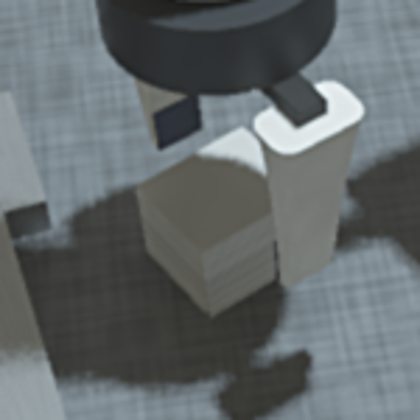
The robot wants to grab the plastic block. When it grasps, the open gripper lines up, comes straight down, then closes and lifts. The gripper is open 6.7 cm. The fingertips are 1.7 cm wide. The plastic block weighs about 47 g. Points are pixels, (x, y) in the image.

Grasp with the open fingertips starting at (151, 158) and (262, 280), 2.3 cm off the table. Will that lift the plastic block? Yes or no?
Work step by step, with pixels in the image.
Way in: clear.
The fingers overlap it by 0.9 cm from their tips.
Width at the pads: 3.7 cm
Once gripped, the pads press on it head-on.
Weight: about 47 g
Center of mass: (226, 221), 0.8 cm horizontally from the middle of where it's gripped
The pads can hold that.
Answer: Yes
